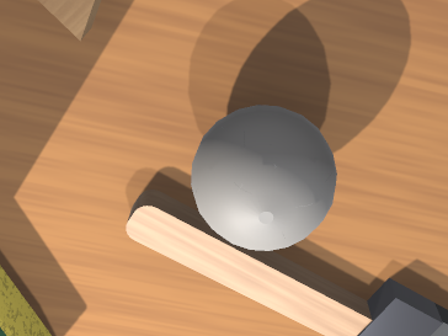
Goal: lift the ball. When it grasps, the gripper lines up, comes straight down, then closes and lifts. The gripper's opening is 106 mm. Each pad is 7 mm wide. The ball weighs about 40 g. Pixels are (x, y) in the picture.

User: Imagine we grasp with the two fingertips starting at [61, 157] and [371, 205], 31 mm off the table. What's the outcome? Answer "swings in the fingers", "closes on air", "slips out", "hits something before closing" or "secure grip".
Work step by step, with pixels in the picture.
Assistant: Way in: clear.
The fingers overlap it by 19 mm from their tips.
Width at the pads: 47 mm
Once gripped, the pads press on it about 10° from head-on.
Weight: about 40 g
Center of mass: [263, 177], 1 mm horizontally from the middle of where it's gripped
The pads can hold that.
Answer: secure grip
